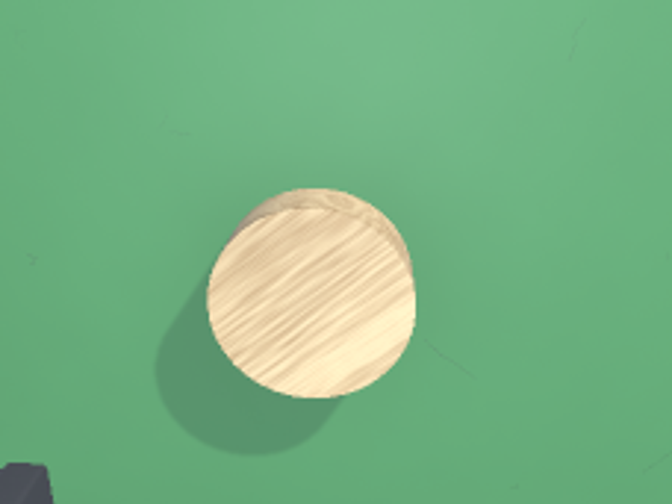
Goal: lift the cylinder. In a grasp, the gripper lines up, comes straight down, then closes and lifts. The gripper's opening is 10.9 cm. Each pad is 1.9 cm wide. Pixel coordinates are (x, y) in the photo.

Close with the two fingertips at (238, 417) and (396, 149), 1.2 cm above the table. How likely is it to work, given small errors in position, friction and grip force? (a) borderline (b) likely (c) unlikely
b
